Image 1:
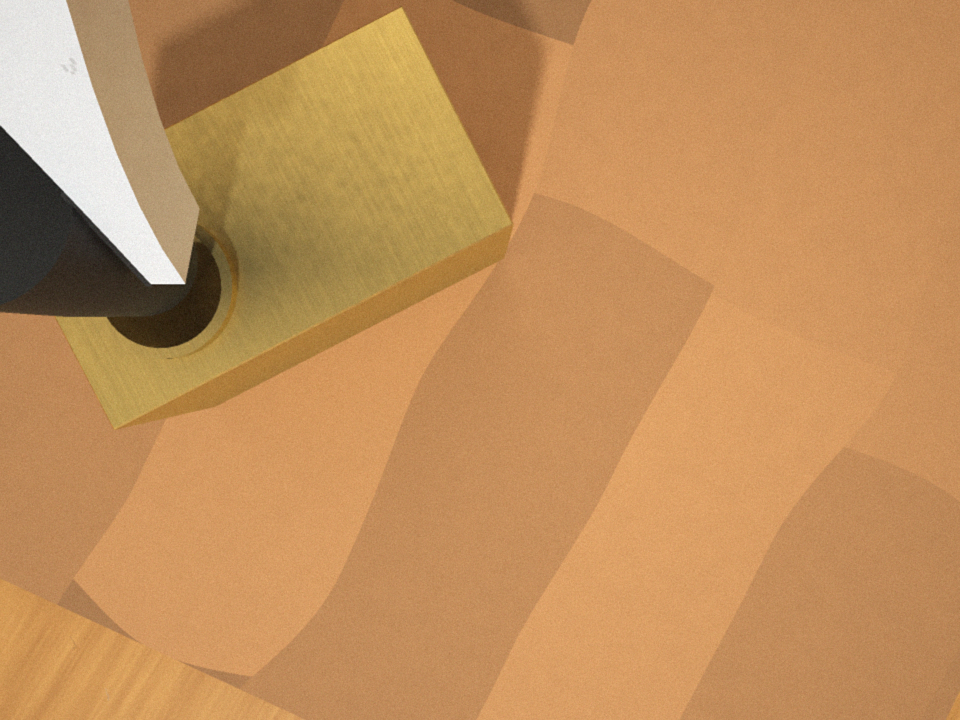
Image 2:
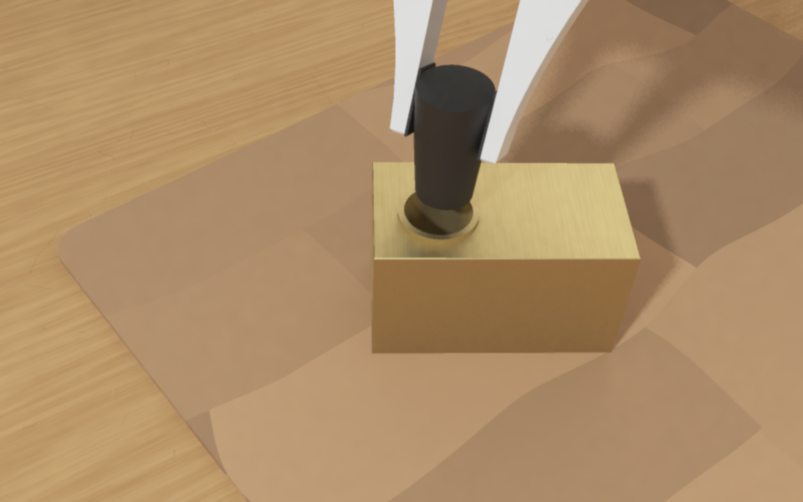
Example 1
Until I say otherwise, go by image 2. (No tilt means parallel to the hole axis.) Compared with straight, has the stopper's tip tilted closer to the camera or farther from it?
Closer to the camera.

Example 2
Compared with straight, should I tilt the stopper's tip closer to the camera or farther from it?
Farther from the camera.

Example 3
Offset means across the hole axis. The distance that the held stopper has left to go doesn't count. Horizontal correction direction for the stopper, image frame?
left

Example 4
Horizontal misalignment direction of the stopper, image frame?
right

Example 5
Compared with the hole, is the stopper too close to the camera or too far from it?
Too far

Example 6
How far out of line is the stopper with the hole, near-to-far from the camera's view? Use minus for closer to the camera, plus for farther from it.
+3.6 mm

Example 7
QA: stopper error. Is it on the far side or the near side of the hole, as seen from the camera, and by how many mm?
Far side, 3.6 mm
